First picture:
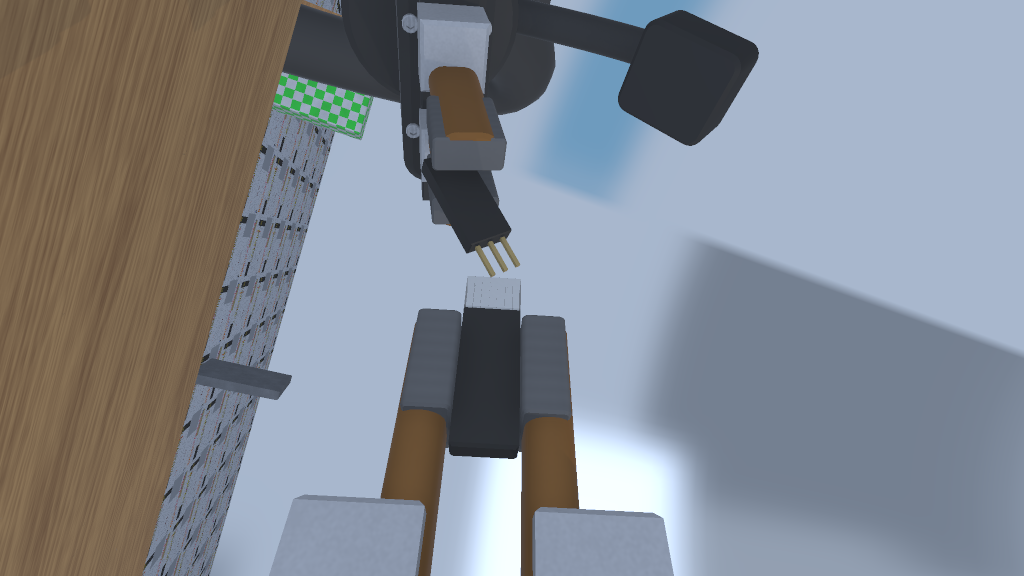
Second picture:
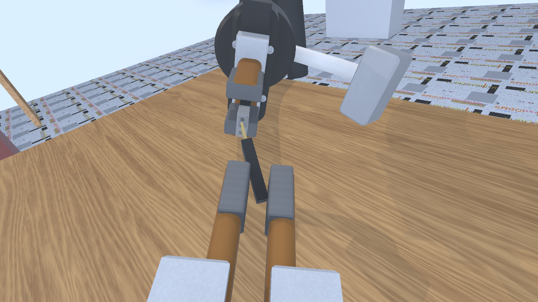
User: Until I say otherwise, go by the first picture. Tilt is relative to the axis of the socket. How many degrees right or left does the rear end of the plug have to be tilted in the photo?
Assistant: 31.0° right.

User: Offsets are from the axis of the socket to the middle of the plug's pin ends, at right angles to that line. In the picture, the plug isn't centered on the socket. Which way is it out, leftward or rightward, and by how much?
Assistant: Rightward, 3 mm

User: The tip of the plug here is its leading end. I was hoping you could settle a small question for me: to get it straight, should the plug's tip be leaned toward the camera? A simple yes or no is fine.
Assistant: Yes

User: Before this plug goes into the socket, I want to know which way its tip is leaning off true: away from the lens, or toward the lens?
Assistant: Away from the lens
